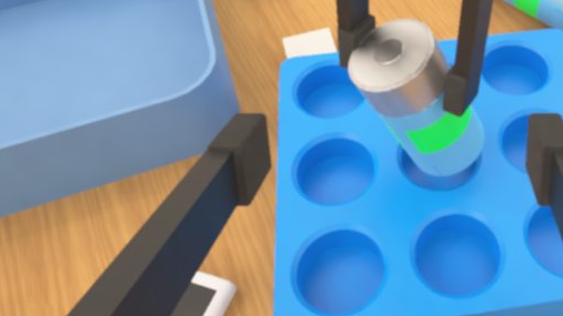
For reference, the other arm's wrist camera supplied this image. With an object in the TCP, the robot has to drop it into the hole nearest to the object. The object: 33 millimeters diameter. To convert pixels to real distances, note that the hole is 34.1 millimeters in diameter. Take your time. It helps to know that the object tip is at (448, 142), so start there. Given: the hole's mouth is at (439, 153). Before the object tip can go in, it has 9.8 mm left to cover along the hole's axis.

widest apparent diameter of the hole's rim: 77 px
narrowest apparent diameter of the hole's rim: 64 px
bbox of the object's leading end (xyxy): [412, 110, 484, 176]
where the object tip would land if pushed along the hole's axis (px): (447, 155)
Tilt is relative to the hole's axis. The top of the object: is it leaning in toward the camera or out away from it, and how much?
In toward the camera, 2 degrees
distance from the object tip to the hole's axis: 3.8 mm
